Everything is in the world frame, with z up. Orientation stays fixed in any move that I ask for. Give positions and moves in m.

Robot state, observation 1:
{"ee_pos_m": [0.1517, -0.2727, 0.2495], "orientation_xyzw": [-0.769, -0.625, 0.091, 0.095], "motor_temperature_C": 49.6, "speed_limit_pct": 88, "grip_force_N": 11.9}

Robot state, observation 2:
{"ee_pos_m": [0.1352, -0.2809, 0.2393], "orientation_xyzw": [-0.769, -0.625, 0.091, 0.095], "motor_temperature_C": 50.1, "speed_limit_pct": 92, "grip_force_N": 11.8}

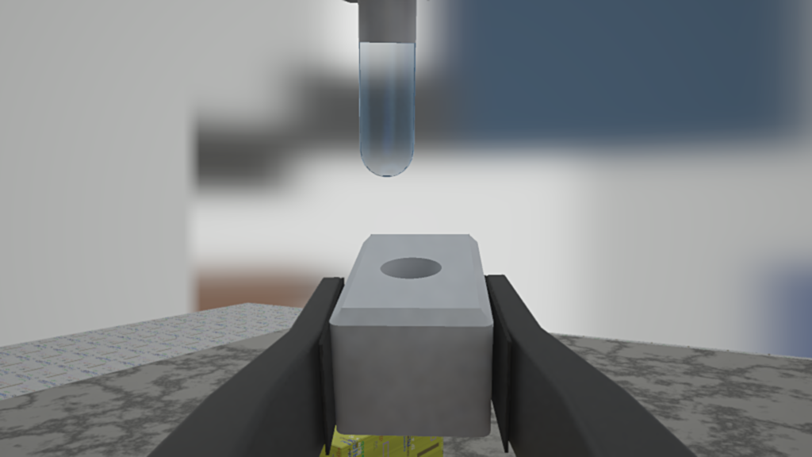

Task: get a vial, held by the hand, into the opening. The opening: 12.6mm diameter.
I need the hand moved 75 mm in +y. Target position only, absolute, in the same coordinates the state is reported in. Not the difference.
[0.1352, -0.2059, 0.2393]
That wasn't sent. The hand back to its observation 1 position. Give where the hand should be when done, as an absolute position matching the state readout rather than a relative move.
[0.1517, -0.2727, 0.2495]
